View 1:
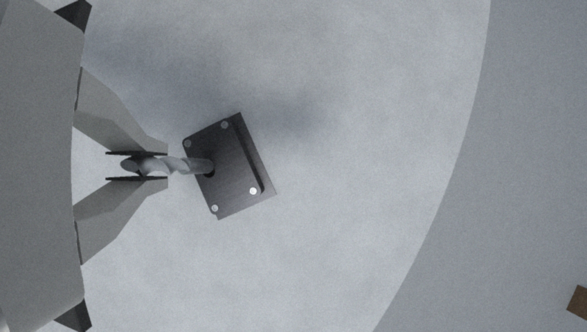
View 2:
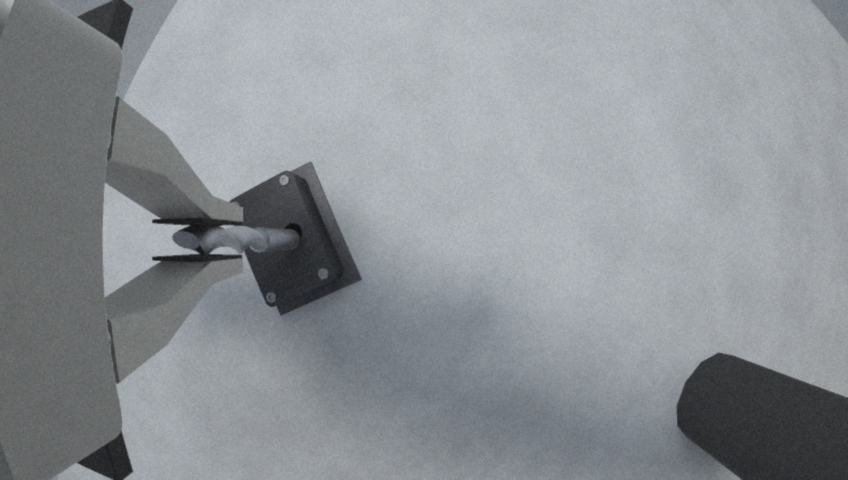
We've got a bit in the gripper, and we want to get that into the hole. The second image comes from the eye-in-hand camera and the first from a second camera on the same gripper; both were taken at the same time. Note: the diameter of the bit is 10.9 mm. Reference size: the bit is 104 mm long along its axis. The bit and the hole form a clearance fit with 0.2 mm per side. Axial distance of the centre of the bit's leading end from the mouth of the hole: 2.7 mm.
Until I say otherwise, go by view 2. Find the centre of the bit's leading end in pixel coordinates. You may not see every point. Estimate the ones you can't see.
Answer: [290, 239]

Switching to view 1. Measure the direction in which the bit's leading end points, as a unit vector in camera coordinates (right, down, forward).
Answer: [0.02, 0.00, 1.00]

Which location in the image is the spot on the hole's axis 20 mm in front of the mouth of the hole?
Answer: [200, 171]

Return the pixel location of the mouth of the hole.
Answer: [208, 170]

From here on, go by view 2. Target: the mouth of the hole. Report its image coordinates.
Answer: [292, 232]

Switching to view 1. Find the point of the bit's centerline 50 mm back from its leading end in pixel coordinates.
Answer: [180, 166]

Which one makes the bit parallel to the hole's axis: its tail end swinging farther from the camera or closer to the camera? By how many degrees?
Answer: Closer, 1°

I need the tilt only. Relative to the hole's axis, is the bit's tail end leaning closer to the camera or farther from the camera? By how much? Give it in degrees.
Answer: Farther, 1°

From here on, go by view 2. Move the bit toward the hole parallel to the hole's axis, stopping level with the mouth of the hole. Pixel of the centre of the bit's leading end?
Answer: [292, 239]

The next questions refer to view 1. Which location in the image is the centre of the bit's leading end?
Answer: [207, 166]

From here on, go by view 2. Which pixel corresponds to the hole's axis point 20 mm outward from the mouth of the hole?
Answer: [279, 232]

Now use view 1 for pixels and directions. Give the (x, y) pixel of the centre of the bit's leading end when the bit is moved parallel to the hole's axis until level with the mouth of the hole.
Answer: [208, 166]

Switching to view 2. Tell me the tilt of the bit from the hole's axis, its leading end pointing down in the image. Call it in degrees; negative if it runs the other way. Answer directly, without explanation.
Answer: 0
